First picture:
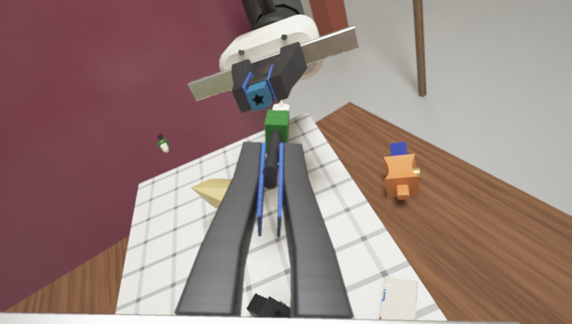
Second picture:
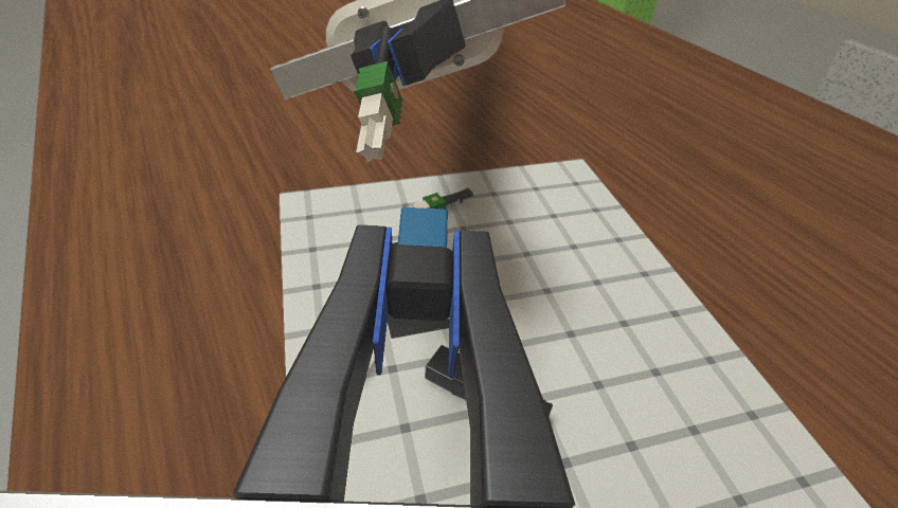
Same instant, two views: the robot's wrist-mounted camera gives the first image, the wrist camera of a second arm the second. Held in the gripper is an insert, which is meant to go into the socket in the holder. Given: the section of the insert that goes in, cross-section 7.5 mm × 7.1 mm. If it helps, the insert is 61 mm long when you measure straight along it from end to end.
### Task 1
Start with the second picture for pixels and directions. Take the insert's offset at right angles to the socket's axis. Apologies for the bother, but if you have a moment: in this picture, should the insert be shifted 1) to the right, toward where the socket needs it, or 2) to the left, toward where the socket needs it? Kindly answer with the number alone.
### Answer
1
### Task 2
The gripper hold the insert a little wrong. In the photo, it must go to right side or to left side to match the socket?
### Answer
Right side
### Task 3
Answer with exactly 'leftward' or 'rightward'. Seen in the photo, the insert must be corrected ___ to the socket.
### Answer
rightward
